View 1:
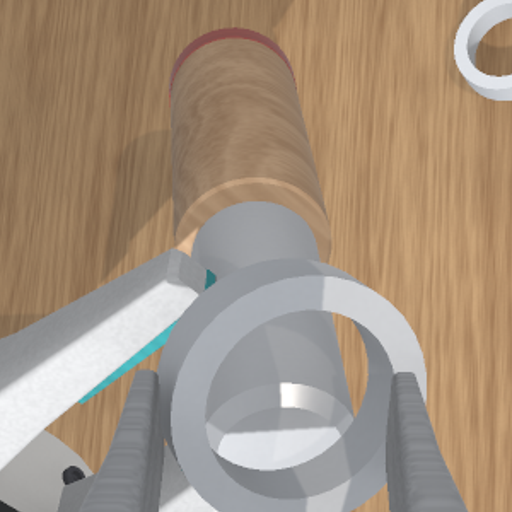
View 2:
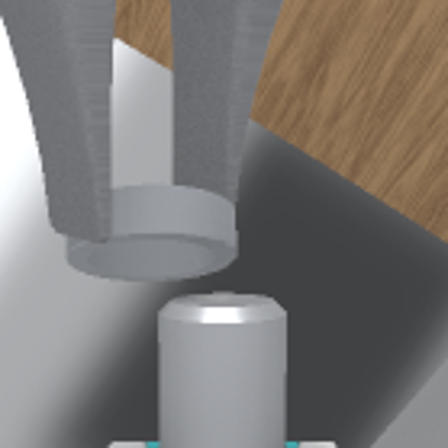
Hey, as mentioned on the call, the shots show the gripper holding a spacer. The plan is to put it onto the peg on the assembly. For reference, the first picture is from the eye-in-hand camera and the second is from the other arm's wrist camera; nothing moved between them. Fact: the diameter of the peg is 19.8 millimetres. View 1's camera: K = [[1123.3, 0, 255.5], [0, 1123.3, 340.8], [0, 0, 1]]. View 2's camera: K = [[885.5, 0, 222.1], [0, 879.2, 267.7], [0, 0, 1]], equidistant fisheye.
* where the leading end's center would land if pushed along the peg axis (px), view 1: [275, 353]
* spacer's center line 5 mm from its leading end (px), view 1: [294, 397]
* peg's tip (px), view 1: [280, 456]
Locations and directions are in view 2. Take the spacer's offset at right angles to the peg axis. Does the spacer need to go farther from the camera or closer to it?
Closer to the camera, by 11.2 mm.
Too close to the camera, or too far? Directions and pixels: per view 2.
Too far.
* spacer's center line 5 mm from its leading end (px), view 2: [150, 231]
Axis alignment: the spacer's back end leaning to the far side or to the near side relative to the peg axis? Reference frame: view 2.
far side
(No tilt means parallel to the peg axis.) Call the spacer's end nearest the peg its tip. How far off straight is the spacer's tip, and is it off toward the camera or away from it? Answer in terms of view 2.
21.8°, toward the camera
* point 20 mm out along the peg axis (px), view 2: [222, 170]
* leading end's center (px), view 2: [151, 259]
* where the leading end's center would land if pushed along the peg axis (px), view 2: [151, 291]
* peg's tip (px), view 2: [222, 299]
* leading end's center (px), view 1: [279, 382]
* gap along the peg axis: 5.3 mm
